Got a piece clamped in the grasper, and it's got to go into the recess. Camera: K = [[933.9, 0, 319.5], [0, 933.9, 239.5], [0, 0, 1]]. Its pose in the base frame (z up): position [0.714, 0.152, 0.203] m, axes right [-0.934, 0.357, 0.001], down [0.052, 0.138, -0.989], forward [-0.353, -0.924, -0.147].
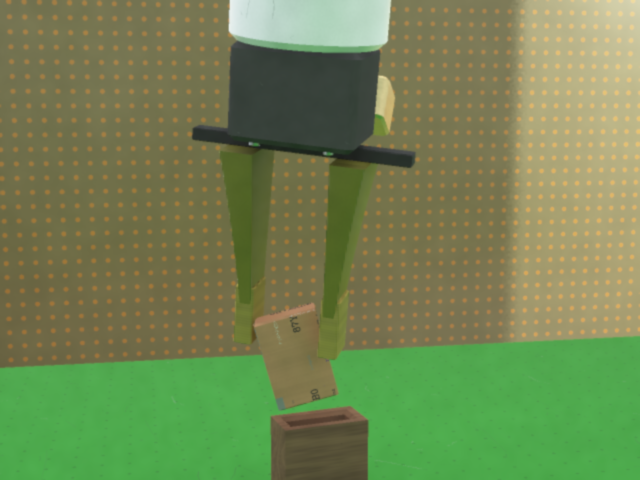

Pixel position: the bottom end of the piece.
[308, 399]
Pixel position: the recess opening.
[319, 417]
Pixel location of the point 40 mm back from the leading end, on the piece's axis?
[287, 327]
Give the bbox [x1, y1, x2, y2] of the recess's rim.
[285, 410, 352, 425]
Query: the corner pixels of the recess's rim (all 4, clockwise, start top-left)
[285, 418], [344, 410], [352, 417], [292, 425]
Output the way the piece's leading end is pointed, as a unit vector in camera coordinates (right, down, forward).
[0.25, 0.93, 0.28]
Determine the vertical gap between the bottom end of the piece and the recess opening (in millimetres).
11.3 mm
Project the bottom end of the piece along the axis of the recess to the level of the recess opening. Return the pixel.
[308, 421]
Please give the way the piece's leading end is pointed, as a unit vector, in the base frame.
[-0.28, -0.04, -0.96]
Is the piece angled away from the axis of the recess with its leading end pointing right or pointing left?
Right
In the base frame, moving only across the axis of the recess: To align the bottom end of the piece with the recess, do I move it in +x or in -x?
-x
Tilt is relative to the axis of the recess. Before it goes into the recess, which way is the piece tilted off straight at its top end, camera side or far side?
Camera side
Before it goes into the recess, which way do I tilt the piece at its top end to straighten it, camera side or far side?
Far side
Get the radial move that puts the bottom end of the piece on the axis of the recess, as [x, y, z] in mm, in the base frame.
[-6.8, -2.9, 0.0]
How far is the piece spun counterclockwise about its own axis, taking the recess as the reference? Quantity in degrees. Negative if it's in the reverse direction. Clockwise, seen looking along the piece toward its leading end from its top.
-16
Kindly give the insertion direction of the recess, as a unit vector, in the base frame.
[0.00, 0.00, -1.00]
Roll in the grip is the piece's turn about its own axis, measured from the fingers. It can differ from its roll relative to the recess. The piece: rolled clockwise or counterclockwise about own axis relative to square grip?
Counterclockwise
